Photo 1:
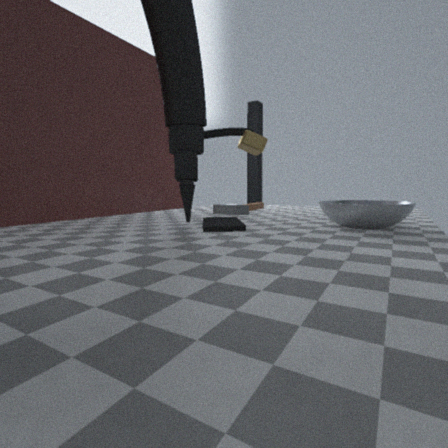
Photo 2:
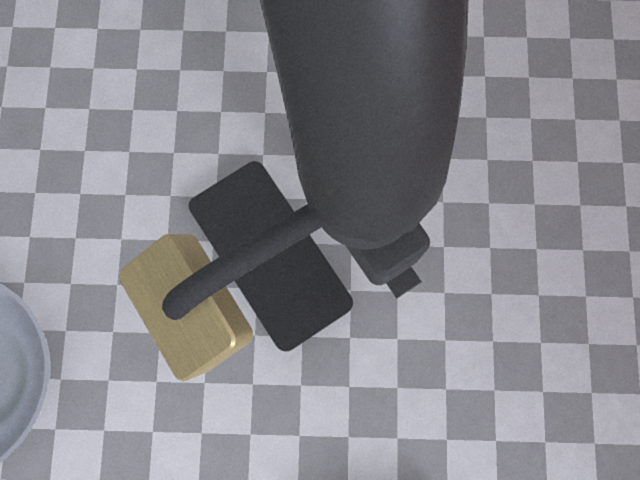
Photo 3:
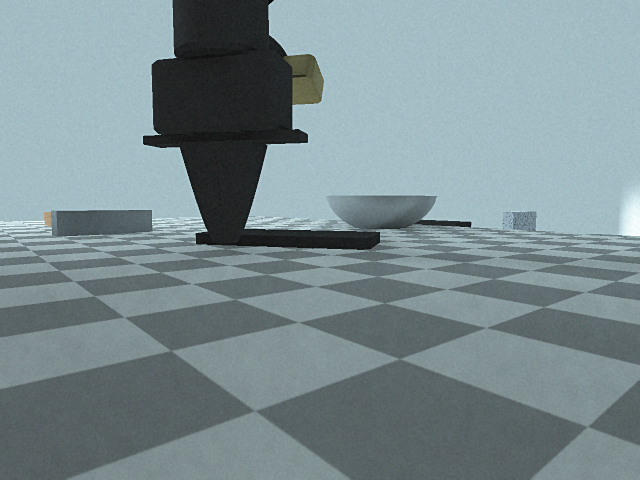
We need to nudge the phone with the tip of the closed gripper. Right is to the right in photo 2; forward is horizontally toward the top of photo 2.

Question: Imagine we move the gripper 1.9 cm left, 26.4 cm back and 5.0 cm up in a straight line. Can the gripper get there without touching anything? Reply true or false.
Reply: true
